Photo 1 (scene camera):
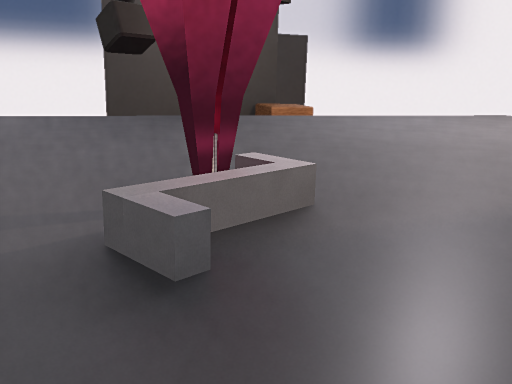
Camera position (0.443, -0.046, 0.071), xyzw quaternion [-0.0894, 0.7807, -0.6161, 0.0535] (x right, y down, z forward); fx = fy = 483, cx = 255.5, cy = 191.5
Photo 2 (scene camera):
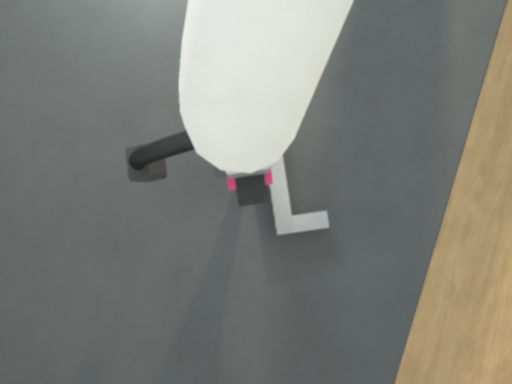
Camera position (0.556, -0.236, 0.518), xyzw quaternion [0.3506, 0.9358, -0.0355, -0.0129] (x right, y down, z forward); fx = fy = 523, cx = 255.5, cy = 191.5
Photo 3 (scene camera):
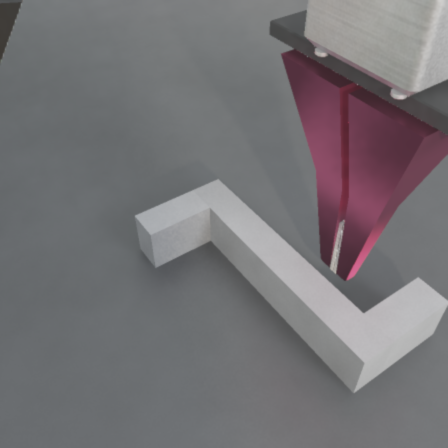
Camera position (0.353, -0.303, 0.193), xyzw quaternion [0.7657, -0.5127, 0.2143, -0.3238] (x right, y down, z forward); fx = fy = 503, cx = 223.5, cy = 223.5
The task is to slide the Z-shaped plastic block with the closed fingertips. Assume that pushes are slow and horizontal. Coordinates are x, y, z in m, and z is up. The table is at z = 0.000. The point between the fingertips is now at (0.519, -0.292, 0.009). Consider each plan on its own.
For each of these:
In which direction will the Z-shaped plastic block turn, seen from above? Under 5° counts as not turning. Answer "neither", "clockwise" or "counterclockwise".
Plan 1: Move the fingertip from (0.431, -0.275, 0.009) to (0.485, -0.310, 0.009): counterclockwise
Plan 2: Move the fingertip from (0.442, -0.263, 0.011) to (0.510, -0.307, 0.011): counterclockwise
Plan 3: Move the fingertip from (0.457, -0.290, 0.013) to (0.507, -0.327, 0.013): counterclockwise
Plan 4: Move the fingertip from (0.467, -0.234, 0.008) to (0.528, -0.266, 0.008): clockwise
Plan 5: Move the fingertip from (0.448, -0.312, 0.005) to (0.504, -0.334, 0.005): counterclockwise
